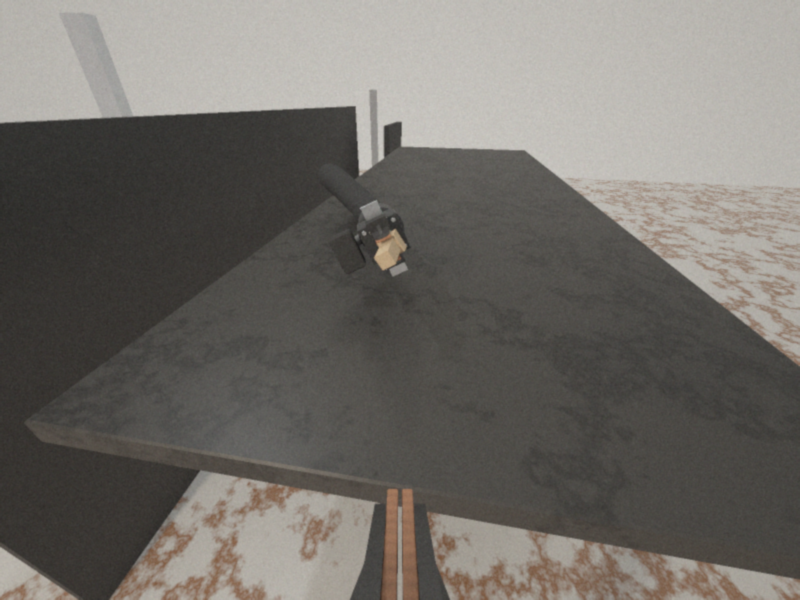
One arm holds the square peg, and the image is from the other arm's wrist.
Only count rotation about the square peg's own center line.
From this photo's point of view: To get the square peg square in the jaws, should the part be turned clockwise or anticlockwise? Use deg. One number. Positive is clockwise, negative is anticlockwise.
+7

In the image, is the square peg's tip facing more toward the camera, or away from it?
Toward
